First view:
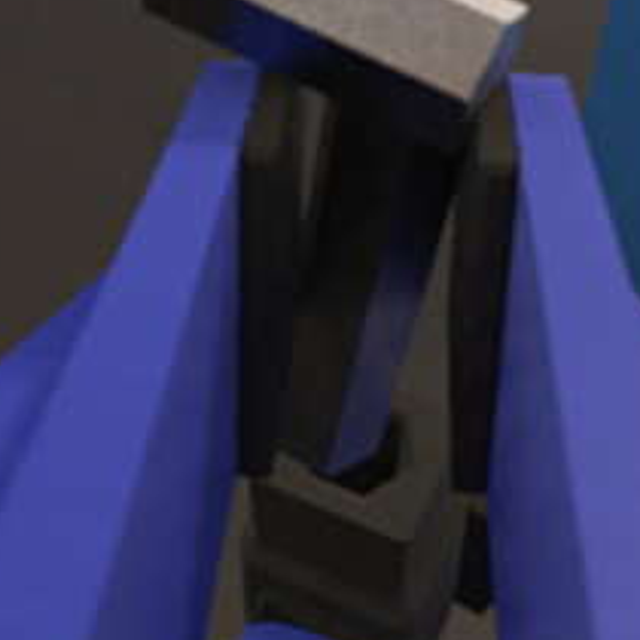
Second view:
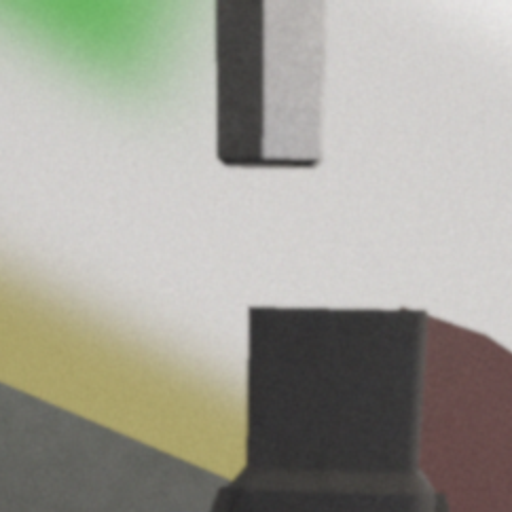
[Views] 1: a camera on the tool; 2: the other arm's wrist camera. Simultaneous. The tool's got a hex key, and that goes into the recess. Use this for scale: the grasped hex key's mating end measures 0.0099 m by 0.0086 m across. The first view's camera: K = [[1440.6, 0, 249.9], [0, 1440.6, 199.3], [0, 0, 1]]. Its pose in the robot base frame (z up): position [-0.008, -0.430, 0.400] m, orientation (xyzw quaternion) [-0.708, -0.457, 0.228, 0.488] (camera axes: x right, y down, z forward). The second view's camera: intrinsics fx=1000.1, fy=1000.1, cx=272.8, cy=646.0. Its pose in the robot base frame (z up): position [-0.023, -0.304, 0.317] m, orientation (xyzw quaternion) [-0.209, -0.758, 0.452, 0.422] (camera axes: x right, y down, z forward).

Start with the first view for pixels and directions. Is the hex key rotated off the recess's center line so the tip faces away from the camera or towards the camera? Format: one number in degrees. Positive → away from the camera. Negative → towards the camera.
3

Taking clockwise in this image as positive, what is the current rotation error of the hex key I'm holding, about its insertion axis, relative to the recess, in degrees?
+3°

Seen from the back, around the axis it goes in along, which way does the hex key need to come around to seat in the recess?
Counterclockwise

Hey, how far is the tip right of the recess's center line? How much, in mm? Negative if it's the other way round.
-3.1

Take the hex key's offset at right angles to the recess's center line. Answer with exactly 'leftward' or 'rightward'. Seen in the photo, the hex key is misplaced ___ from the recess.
leftward

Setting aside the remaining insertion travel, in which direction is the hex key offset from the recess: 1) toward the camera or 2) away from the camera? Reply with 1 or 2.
1

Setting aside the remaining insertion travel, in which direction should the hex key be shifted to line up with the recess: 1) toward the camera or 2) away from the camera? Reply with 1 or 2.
2

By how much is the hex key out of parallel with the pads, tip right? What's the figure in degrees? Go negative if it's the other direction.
-7
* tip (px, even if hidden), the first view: [323, 427]
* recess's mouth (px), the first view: [357, 445]
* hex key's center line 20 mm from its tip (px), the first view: [354, 297]
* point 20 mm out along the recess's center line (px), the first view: [362, 318]
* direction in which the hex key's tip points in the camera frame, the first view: [-0.07, 0.61, 0.79]
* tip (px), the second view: [270, 167]
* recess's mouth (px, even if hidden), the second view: [338, 311]
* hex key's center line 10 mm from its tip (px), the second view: [272, 32]
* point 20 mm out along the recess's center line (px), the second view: [347, 55]
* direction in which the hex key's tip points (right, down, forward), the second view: [-0.01, 0.92, 0.40]
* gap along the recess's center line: 11.6 mm
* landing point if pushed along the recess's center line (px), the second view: [268, 310]
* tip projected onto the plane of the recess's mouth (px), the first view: [322, 495]

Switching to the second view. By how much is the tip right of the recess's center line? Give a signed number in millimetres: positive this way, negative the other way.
-6.2

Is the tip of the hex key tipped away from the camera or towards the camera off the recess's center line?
away
